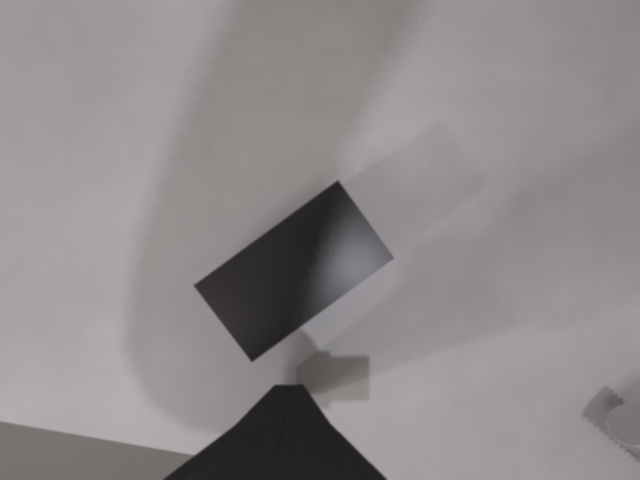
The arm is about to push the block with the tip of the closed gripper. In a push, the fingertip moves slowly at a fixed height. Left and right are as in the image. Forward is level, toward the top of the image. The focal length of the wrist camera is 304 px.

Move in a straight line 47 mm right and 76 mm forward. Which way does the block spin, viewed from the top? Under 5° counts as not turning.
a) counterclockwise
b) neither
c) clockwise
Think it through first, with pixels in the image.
The push goes from (289, 396) to (394, 227).
In the image, it goes mostly up.
The center of mass is at (296, 266).
The push's line passes right of the center of mass.
Pushing up, right of the center of mass, turns it counterclockwise.
Answer: a
